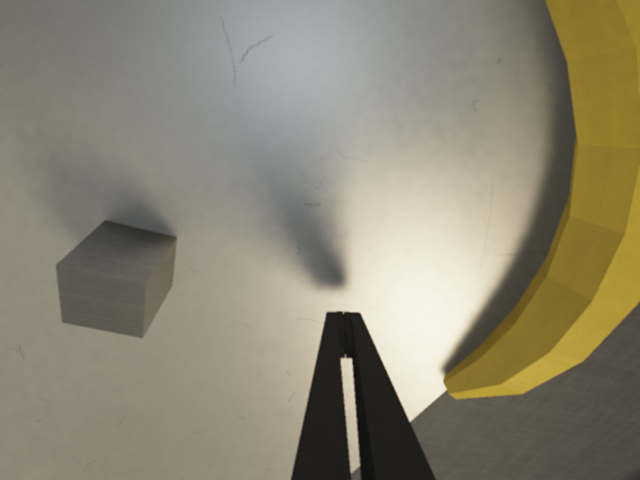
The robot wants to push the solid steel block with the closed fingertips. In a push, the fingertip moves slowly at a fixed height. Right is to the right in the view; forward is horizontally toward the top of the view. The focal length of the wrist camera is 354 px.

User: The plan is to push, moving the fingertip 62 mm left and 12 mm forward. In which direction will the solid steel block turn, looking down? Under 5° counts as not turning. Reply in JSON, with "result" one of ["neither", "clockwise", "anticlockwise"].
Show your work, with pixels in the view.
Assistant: The push goes from (342, 317) to (153, 290).
In the view, it goes mostly left.
The center of mass is at (123, 277). Projected to the push's height, it's at (128, 269).
The push's line passes below the center of mass.
Pushing left, below the center of mass, turns it clockwise.
Answer: {"result": "clockwise"}
